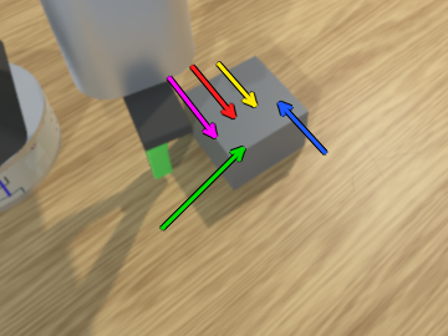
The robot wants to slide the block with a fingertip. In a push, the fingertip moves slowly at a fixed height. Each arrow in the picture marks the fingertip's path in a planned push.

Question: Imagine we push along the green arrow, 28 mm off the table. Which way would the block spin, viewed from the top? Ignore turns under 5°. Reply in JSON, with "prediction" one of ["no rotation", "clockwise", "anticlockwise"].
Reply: {"prediction": "anticlockwise"}
